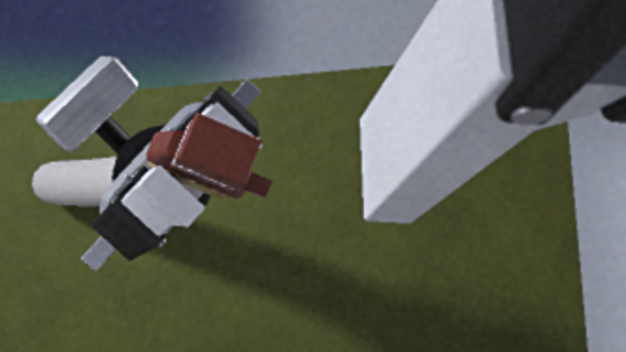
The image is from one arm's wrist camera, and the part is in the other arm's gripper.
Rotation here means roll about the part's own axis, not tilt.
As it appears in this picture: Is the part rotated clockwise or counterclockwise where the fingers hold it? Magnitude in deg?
20 degrees counterclockwise
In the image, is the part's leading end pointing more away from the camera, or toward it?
toward
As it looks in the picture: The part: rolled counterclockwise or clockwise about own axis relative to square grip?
counterclockwise
